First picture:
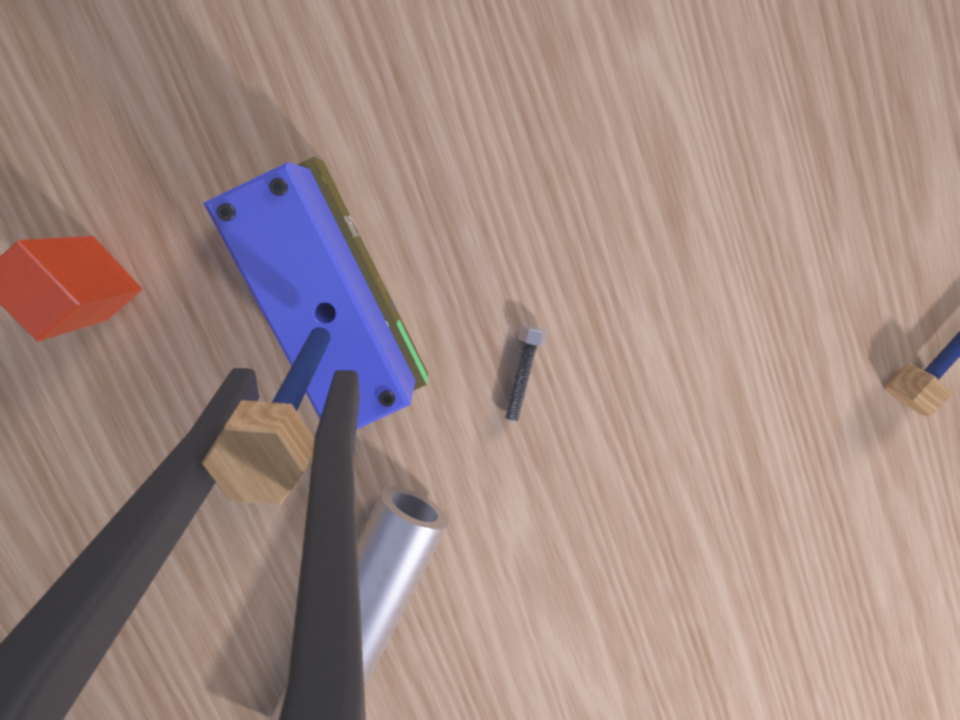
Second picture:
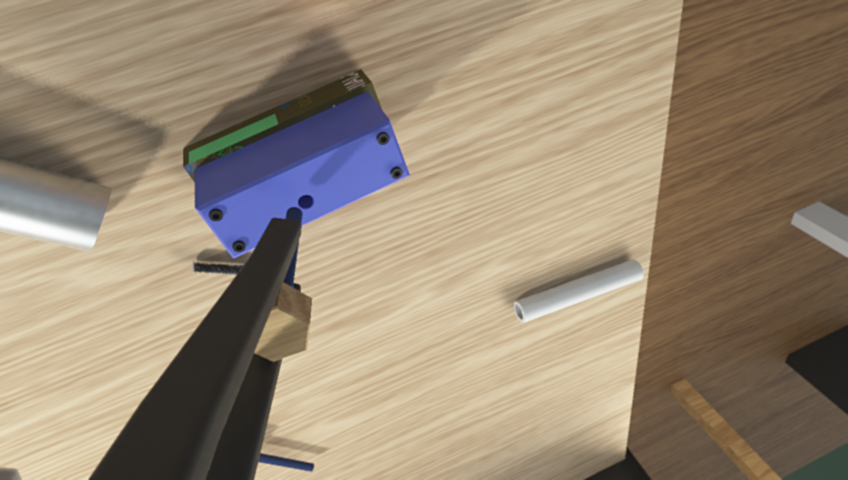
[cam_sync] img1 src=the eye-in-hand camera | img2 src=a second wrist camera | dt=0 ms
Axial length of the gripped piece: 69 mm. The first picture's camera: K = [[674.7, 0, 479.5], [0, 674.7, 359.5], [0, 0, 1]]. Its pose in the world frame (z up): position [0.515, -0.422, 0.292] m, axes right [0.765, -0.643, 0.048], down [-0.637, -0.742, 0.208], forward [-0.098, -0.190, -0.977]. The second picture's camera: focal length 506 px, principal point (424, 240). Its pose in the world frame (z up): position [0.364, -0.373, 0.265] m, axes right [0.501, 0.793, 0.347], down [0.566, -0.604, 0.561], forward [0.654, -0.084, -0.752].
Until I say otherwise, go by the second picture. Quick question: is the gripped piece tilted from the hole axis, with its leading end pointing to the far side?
Yes
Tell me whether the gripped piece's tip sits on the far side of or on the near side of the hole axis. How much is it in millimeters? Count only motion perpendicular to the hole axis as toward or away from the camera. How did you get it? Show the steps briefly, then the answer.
The second picture: leading end at (294, 213), hole at (306, 202)
The first picture: leading end at (320, 336), hole at (324, 313)
Let g be the gap along the axis, d the offset away from the second picture's camera, and s the offset to the right in the second picture
s ≈ -5.7 mm
In the second picture it looks 3.0 mm out along the axis: 0.53 g + 0.85 d + 0.02 s = 3.0
In the first picture it looks 5.6 mm out along the axis: 0.22 g - 0.9 d - 0.39 s = 5.6
Solving: g = 8.5 mm, d = -1.7 mm
So: 1.7 mm to the near side
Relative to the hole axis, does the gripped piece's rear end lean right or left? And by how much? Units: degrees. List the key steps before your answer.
Leading end at (294, 213)
50 mm back along its center line: (281, 293)
If it were straight, that would be at (318, 295)
The difference has a component of 34.3 px left
At about 3.27 px/mm, that's 34.3 / 3.27 = 10.5 mm
Its rear end leans asin(10.5 / 50) = 12° that way, so its leading end points right
So: 12° left
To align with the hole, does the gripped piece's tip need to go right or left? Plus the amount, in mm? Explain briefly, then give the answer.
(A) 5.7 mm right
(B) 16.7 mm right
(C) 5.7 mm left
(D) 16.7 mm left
Leading end at (294, 213), hole at (306, 202)
Gap along the axis ≈ 8.6 mm
Pushed straight in, it lands at (291, 202)
Its miss has a component of 14.3 px left
Scale that way ≈ 2.5 px/mm
Offset = 14.3 / 2.5 = 5.7 mm
So: A
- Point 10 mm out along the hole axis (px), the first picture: (318, 317)
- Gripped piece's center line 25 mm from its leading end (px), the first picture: (301, 373)
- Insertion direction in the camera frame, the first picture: [-0.05, -0.21, 0.98]
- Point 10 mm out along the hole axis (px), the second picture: (310, 214)
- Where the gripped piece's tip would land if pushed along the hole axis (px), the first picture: (325, 332)
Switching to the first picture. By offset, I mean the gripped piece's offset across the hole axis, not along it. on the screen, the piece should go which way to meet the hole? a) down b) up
b
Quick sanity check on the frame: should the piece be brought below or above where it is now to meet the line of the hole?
Above
